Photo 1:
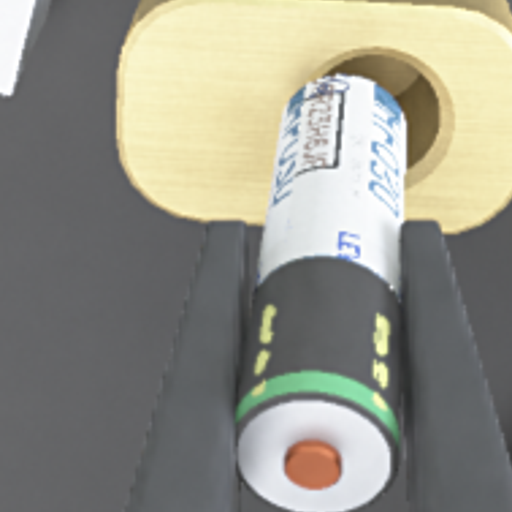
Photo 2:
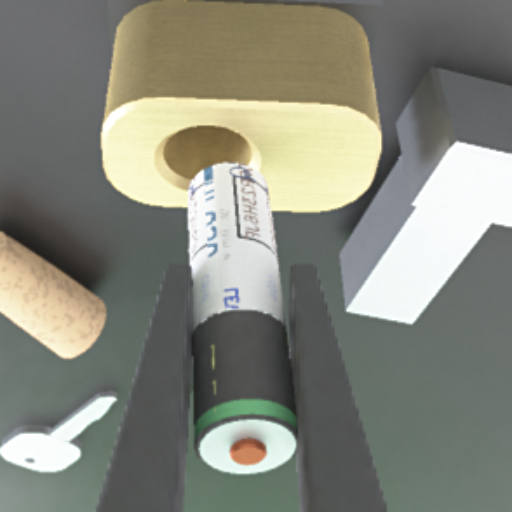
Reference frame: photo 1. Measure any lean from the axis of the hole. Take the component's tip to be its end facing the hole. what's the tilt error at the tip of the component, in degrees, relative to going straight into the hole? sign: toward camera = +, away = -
+9°
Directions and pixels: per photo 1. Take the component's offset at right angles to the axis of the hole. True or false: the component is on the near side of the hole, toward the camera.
True
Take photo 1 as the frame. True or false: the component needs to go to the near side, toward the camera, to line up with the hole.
False
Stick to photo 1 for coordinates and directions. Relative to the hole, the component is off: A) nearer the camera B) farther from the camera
A
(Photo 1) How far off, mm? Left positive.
3.6 mm
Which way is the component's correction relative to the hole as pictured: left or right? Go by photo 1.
Right
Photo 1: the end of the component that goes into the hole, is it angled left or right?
right
